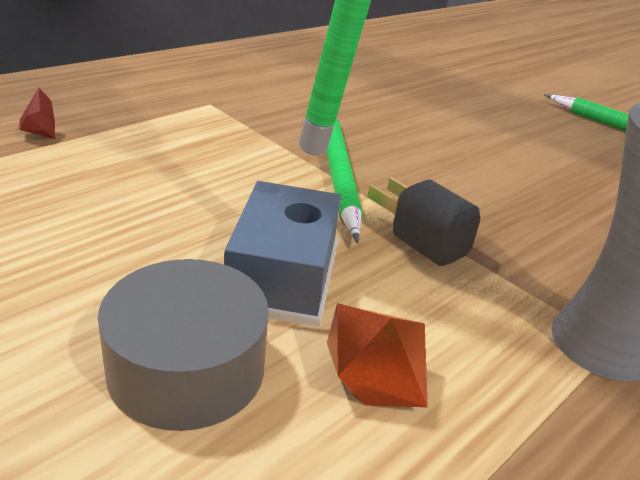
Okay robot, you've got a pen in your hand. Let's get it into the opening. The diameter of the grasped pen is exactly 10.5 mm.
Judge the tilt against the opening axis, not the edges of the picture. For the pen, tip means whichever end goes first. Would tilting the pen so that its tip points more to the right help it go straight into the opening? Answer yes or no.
yes

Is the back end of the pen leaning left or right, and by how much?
Right, 8.1°

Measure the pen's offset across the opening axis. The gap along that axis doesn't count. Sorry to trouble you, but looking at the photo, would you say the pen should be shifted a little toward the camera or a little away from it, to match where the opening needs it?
toward

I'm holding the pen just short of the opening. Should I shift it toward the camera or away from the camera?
I should shift it toward the camera.

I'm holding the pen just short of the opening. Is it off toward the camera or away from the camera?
It's off away from the camera.

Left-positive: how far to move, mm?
0.9 mm

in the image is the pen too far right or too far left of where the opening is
too far right

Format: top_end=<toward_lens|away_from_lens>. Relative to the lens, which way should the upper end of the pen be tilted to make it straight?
top_end=away_from_lens

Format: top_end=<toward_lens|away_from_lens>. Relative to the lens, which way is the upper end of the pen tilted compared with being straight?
top_end=toward_lens
